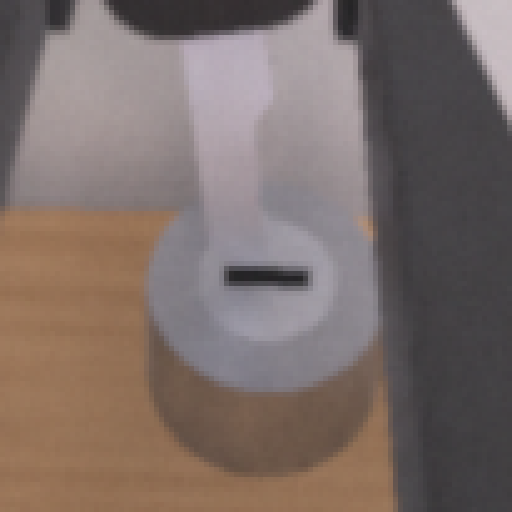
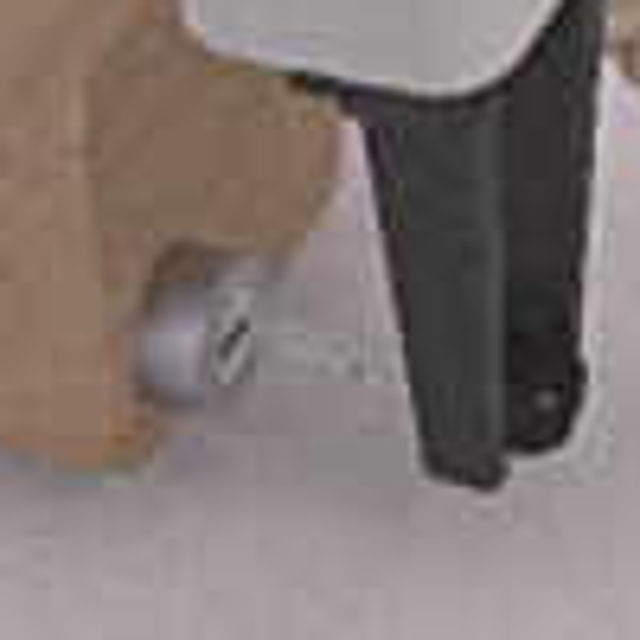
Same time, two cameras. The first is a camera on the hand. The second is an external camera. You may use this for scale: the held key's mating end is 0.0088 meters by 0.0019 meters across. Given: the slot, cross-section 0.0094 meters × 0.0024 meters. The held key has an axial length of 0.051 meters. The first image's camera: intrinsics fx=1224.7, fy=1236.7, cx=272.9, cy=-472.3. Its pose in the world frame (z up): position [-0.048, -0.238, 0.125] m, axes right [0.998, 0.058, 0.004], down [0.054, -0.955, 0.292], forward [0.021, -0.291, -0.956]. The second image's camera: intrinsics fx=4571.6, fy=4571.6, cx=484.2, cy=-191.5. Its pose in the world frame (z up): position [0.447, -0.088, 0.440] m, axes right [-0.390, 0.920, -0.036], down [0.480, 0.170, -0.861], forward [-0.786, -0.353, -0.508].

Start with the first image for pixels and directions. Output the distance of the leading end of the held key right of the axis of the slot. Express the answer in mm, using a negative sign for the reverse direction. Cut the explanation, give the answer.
-1.5
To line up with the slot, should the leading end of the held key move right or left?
Right
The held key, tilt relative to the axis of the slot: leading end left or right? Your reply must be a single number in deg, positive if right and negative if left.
9
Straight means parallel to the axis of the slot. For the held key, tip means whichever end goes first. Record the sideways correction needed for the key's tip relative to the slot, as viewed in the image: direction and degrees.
Left, 9°
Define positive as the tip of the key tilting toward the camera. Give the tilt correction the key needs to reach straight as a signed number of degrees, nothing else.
-7
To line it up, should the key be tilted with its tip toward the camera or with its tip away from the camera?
Tilt it 7° with its tip away from the camera.
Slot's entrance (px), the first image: (266, 277)
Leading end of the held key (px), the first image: (253, 258)
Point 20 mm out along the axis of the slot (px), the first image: (273, 123)
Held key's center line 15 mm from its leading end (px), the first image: (237, 131)
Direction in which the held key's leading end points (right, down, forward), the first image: [0.11, 0.98, 0.17]
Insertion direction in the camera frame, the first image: [-0.04, 0.96, 0.29]
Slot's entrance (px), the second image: (233, 336)
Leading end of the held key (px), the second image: (252, 334)
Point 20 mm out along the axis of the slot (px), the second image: (355, 363)
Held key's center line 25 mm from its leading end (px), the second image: (413, 369)
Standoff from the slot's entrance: 2.5 mm
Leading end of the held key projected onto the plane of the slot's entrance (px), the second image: (237, 331)
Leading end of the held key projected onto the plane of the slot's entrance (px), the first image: (253, 277)
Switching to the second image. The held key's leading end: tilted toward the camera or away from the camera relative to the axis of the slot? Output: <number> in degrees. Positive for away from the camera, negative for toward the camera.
-11
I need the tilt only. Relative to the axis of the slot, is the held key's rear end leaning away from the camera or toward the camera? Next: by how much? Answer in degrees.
11 degrees away
